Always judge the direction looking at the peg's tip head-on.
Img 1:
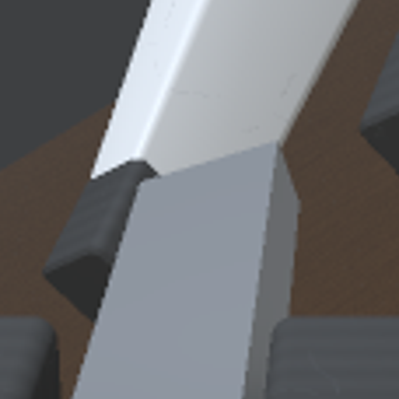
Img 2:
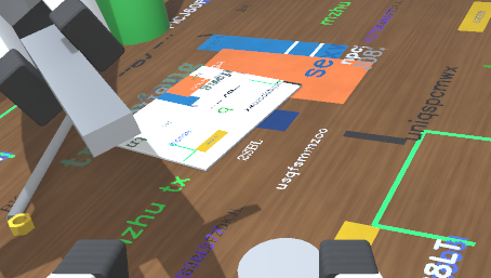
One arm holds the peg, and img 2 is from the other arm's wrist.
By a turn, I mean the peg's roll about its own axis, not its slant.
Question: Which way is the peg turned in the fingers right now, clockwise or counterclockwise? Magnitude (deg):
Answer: clockwise, 18°

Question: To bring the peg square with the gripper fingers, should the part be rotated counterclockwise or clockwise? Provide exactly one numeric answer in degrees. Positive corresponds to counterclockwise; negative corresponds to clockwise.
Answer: +18

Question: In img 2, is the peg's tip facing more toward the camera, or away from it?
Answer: toward
